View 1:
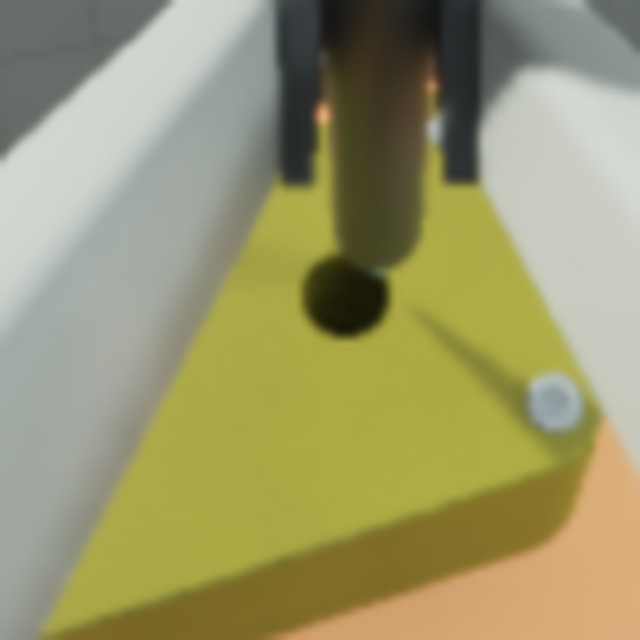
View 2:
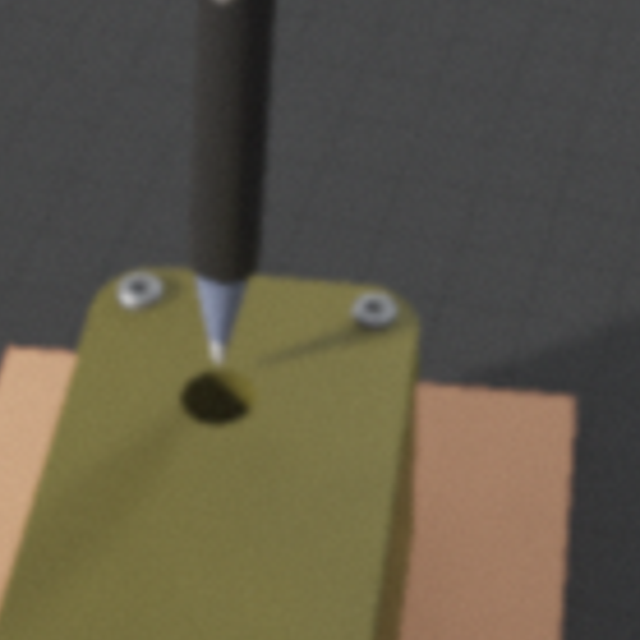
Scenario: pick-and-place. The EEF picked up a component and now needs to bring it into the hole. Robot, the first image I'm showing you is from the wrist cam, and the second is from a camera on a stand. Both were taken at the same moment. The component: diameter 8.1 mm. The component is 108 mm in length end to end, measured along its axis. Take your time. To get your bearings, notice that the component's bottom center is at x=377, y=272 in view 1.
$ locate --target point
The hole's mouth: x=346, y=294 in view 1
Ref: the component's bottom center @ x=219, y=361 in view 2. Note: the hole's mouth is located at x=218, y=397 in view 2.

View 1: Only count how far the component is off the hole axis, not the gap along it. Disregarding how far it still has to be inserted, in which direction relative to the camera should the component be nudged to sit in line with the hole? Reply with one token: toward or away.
toward
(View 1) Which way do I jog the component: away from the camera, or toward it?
toward
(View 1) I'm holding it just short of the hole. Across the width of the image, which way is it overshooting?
To the right.
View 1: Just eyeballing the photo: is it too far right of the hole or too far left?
It's too far right.
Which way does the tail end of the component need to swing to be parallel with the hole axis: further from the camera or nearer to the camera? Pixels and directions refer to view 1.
Further
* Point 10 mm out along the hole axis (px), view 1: x=344, y=260
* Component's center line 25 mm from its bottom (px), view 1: x=377, y=196
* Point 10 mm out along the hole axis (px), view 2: x=216, y=332
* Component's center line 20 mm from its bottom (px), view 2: x=225, y=232
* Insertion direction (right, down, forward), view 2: [-0.02, 0.85, 0.53]
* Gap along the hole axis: 2.3 mm
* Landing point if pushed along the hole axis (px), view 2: x=219, y=376
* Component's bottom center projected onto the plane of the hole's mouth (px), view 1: x=377, y=280
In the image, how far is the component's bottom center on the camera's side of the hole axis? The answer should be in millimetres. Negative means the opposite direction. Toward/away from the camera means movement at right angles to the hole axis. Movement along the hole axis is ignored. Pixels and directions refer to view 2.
-3.2
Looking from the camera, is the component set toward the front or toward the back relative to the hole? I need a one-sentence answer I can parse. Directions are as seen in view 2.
It is set toward the back.
